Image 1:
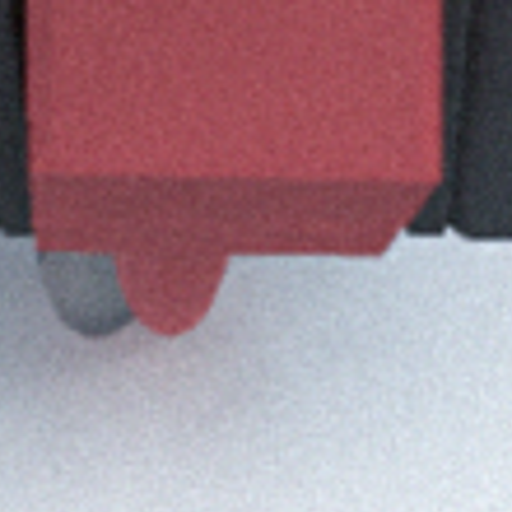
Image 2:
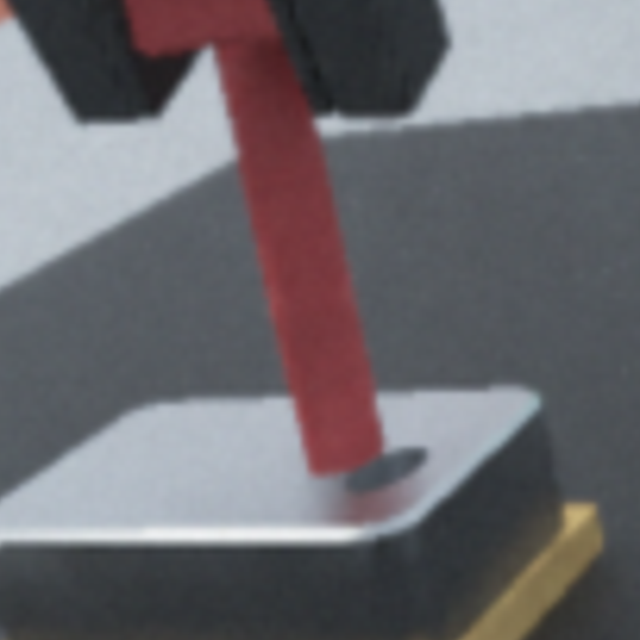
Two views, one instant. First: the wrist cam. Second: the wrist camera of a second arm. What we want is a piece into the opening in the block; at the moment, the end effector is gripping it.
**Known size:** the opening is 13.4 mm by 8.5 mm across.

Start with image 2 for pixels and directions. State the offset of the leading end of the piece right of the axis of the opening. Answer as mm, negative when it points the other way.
-4.2

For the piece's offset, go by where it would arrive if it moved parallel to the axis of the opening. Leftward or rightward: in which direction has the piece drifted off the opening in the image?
Leftward

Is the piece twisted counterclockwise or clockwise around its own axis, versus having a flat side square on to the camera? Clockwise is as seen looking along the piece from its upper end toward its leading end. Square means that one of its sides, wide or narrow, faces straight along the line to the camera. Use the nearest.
Clockwise

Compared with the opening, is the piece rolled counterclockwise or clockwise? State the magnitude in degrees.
3° counterclockwise

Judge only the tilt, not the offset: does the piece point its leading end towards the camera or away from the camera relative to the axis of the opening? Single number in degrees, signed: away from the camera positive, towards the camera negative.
-3

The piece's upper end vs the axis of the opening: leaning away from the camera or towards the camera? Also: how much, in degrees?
3° away

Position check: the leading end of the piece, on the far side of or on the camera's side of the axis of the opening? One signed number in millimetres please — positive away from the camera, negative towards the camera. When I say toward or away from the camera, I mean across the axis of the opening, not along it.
2.9

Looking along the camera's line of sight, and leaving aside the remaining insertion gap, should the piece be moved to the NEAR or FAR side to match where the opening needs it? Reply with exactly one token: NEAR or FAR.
NEAR

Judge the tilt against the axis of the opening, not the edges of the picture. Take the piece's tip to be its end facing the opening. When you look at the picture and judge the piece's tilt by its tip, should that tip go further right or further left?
The tip should go further right.

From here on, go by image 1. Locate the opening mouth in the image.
(96, 242)

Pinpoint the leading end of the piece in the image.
(169, 243)

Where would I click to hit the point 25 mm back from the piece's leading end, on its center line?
(185, 172)

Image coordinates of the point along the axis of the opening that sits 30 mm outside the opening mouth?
(104, 122)

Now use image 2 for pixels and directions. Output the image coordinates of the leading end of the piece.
(347, 457)

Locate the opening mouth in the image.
(387, 469)

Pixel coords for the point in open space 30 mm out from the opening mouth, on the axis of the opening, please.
(325, 223)

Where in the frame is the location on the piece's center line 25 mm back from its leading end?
(301, 251)

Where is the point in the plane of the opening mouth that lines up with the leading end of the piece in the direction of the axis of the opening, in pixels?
(350, 469)

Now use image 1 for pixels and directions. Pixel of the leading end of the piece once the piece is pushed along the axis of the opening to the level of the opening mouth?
(168, 248)
